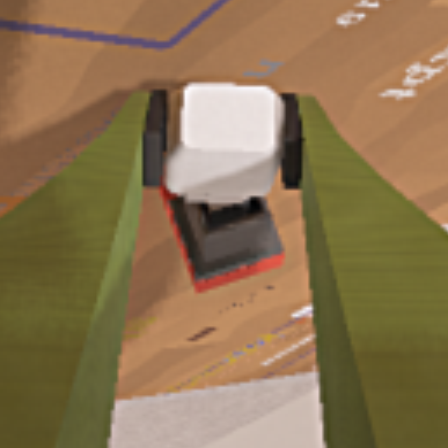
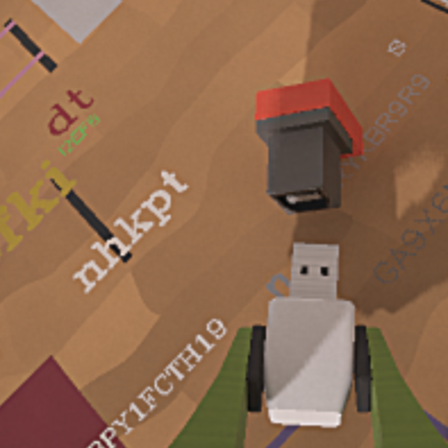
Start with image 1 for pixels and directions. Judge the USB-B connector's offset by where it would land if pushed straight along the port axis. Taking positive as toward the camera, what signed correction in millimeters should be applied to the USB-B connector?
-1.3 mm
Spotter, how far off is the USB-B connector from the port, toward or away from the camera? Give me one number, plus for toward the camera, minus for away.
+1.3 mm
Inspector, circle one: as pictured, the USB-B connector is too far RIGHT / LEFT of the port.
Left
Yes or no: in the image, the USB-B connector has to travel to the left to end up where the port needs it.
No
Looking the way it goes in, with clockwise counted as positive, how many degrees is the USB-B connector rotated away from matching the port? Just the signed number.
+21
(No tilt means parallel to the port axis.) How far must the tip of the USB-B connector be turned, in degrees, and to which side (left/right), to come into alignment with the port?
3 degrees, right
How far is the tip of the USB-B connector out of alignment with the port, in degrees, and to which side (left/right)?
3 degrees, left
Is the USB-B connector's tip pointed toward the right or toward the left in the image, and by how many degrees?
Toward the left, 3°
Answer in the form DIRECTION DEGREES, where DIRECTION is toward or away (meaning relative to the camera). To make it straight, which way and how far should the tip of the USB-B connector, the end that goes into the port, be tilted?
toward 7
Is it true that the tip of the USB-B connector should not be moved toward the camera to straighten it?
No
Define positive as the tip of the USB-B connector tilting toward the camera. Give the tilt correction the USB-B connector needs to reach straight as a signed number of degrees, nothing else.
7
